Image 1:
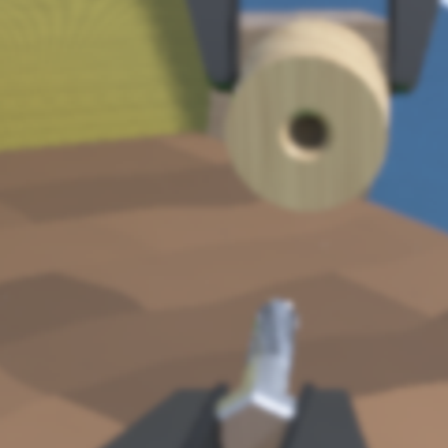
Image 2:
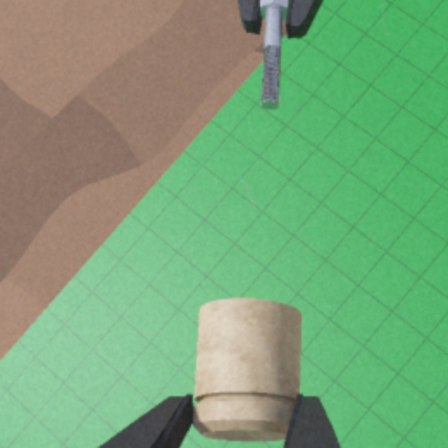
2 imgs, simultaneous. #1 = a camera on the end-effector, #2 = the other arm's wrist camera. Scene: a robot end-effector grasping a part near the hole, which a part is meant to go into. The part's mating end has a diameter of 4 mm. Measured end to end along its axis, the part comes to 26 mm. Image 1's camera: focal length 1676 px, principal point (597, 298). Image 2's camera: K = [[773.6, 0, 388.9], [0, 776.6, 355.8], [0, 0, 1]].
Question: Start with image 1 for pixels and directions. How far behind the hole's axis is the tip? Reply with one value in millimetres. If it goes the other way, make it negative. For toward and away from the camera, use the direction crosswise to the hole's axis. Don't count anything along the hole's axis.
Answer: 5.8
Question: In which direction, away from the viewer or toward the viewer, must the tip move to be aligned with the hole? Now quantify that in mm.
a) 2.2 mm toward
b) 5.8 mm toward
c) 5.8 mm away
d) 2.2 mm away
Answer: b
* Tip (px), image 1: (276, 318)
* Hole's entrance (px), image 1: (307, 134)
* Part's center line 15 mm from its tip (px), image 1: (265, 379)
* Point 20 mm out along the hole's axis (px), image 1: (299, 179)
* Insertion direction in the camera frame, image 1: [-0.12, -0.35, 0.93]
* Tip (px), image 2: (269, 105)
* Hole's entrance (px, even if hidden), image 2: (251, 313)
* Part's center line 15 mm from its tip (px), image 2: (273, 45)
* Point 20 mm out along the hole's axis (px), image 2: (255, 218)
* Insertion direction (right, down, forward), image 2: [0.00, 0.97, -0.23]
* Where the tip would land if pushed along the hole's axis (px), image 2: (261, 321)
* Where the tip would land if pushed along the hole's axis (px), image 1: (299, 178)
